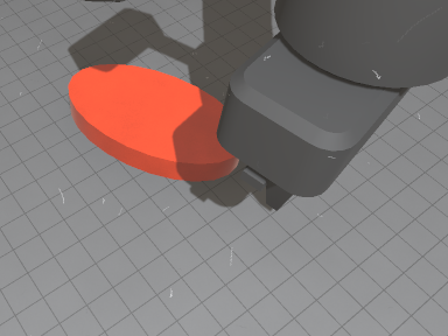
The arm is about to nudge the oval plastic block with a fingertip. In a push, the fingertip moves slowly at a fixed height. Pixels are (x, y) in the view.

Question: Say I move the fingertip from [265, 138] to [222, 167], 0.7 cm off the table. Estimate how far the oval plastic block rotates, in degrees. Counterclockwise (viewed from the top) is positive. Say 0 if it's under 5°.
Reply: -18
